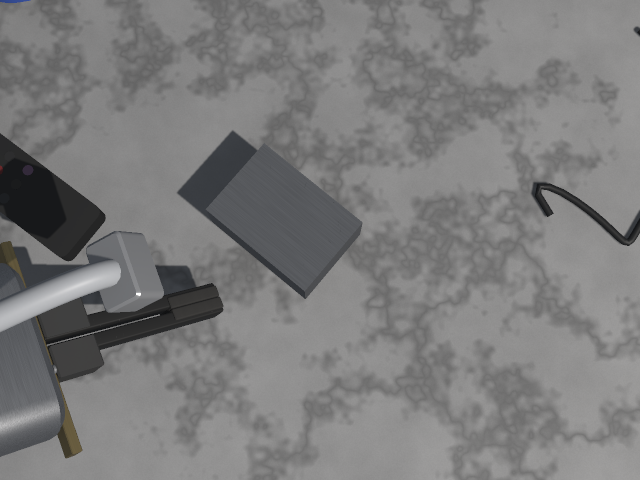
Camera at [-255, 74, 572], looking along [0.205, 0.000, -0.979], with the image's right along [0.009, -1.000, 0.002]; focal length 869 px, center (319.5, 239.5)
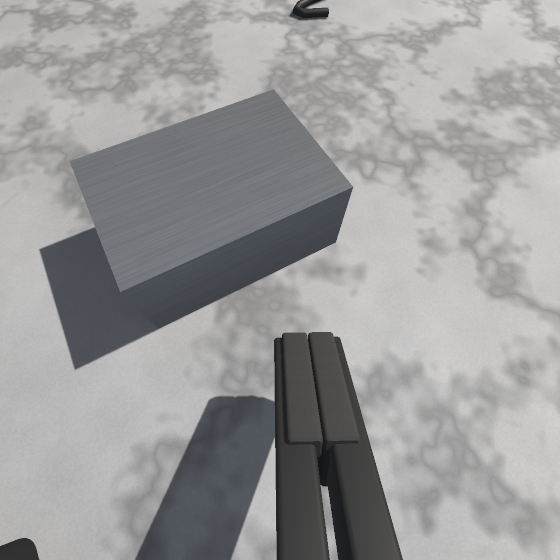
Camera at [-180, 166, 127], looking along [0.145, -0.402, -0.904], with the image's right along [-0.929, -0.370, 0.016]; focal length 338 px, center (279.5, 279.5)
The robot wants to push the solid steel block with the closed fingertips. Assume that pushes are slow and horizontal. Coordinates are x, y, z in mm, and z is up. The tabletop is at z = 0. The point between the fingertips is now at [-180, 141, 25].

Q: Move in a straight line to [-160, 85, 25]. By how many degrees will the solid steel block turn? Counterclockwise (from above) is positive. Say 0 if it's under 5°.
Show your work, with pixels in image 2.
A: The push goes from [306, 353] to [306, 196].
In image 2, it goes mostly up.
The center of mass is at [217, 206]. Projected to the push's height, it's at [214, 194].
The push's line passes right of the center of mass.
Pushing up, right of the center of mass, turns it counterclockwise.
Answer: 22

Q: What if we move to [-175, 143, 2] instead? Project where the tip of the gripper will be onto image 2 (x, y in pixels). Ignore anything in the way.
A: [285, 368]

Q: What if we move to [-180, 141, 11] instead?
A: [302, 363]
